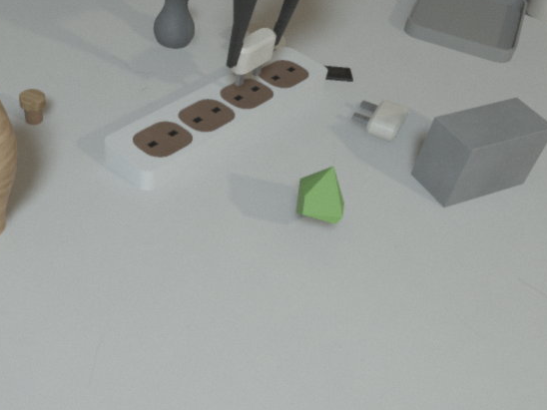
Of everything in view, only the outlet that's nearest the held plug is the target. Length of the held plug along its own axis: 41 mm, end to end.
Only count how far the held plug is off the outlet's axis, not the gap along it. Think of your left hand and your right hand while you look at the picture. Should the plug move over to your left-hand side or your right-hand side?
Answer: It should move over to the right-hand side.

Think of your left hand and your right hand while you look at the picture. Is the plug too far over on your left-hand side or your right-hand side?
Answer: It's too far over on the left-hand side.

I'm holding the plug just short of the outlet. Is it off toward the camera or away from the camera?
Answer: It's off away from the camera.

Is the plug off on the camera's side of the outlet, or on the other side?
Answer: the other side

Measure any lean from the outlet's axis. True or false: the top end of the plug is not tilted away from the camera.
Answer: True

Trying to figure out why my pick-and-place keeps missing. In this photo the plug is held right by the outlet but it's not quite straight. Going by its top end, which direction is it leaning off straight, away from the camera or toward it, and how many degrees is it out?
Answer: Toward the camera, 4°

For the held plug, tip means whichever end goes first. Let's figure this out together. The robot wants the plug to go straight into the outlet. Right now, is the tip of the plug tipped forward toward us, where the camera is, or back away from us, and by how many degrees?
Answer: Back away from us, 4 degrees.
